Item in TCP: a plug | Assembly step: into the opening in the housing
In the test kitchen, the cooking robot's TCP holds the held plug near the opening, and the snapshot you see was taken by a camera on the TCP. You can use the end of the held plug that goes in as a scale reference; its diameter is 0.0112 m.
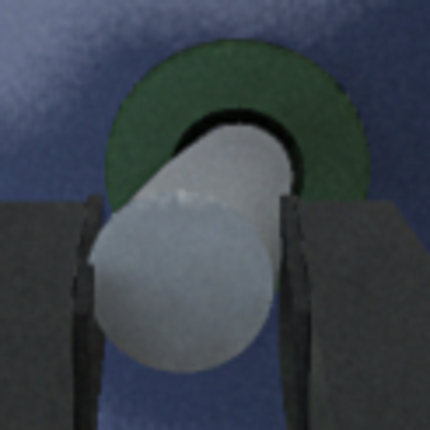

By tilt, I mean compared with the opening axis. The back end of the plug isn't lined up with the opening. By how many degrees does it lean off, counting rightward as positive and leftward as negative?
-4.2°

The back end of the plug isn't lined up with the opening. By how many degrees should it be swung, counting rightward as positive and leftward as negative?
+4.2°

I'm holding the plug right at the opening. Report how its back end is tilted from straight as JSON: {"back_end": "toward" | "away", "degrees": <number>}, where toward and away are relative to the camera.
{"back_end": "toward", "degrees": 7.3}

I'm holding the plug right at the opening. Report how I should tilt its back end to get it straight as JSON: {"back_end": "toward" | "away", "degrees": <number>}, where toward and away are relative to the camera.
{"back_end": "away", "degrees": 7.3}
